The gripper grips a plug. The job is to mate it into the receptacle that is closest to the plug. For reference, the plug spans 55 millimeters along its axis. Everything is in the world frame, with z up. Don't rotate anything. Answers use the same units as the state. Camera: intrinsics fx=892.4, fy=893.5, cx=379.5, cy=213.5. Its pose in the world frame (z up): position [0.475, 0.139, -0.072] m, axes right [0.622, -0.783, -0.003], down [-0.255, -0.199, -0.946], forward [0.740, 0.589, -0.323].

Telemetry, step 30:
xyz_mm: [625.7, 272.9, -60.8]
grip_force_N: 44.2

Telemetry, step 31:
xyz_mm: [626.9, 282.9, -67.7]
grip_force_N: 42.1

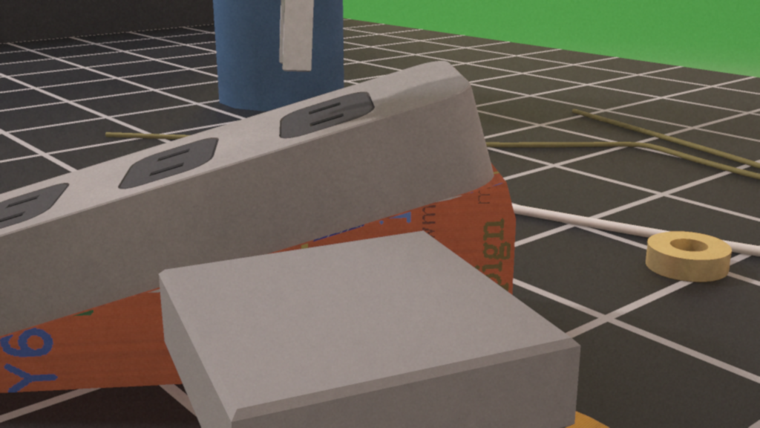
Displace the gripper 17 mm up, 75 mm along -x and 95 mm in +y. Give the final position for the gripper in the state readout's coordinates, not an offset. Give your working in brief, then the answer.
Now at [626.9, 282.9, -67.7]
Move by [-75.0, 95.0, 17.0]
x: 626.9 - 75.0 = 551.9
y: 282.9 + 95.0 = 377.9
z: -67.7 + 17.0 = -50.7
Answer: [551.9, 377.9, -50.7]
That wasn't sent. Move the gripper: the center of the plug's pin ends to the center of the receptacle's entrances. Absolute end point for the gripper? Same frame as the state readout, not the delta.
[632.4, 278.6, -79.0]
